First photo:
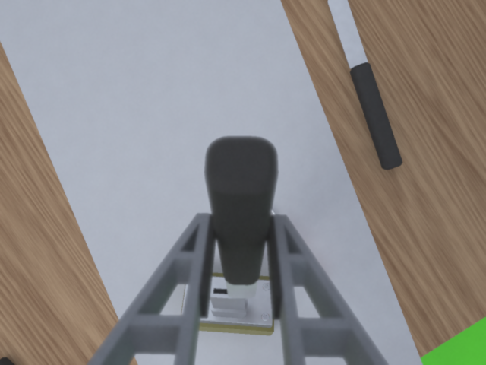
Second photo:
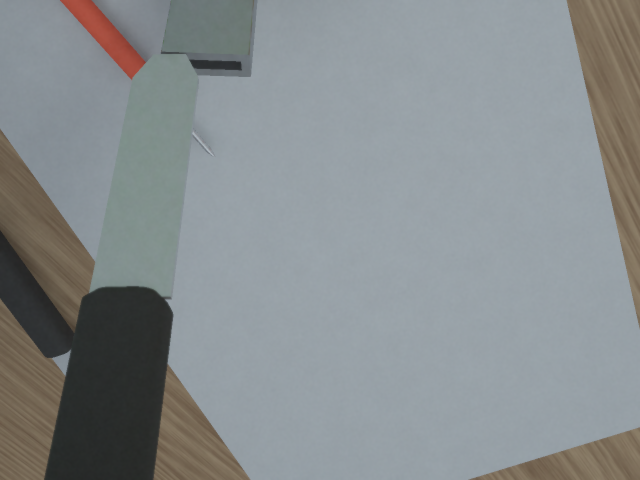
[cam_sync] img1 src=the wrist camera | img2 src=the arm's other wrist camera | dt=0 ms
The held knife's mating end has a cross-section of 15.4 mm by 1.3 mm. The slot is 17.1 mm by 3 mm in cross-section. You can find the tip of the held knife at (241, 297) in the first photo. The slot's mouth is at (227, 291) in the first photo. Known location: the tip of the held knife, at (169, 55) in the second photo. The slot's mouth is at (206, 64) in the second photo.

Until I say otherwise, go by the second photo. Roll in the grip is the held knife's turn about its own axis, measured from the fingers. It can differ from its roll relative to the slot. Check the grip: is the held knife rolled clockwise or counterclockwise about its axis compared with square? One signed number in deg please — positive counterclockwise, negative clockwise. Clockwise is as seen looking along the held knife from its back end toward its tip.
0.0
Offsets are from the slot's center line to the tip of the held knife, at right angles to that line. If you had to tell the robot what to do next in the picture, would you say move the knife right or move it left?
I'd say move it right.
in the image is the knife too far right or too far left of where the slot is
too far left
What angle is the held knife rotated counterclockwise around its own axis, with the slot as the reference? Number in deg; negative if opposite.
2.8
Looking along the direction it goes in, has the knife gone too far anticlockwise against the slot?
Yes
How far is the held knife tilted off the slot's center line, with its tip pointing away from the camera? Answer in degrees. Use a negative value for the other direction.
0.3
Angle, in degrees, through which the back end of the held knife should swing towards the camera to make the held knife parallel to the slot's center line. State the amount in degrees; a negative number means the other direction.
-0.3
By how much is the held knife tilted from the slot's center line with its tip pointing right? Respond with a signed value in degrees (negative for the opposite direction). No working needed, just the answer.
-0.8
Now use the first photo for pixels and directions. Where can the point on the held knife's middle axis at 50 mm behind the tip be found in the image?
(241, 277)
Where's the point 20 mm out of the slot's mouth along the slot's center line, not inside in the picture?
(227, 284)
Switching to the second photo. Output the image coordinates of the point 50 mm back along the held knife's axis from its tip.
(141, 231)
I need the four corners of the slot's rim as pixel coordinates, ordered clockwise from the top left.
(171, 58), (241, 61), (241, 70), (173, 67)
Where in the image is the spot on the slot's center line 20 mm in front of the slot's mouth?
(198, 126)
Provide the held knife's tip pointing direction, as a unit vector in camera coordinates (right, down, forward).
[-0.01, -0.86, 0.51]
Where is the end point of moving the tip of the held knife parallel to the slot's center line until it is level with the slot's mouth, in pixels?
(170, 53)
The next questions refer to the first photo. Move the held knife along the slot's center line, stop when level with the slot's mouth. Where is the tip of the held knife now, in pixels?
(241, 298)
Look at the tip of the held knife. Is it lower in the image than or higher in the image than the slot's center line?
Lower
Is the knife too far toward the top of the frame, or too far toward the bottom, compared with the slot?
Too far toward the bottom
